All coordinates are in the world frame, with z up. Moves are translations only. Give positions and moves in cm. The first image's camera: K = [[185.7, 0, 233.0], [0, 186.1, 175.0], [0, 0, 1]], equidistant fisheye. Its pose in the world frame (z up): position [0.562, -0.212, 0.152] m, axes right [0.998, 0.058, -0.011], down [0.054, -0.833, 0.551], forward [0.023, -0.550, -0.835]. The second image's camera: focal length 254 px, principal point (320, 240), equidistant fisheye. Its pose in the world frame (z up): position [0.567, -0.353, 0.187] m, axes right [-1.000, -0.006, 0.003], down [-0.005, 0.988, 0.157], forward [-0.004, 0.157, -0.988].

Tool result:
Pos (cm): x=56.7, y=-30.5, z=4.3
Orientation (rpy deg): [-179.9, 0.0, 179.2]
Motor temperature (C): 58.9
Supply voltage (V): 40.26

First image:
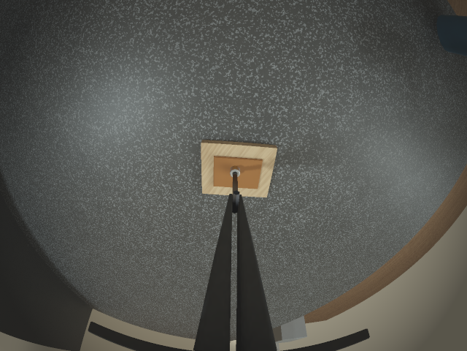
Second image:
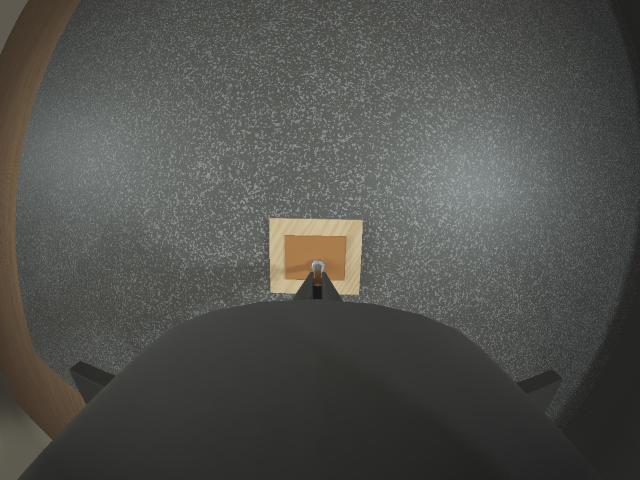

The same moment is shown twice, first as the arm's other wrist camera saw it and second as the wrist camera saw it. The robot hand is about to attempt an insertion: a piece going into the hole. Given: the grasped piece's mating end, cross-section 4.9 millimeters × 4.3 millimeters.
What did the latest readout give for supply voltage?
40.26 V

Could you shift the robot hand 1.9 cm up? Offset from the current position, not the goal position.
x=0.0, y=0.0, z=1.9
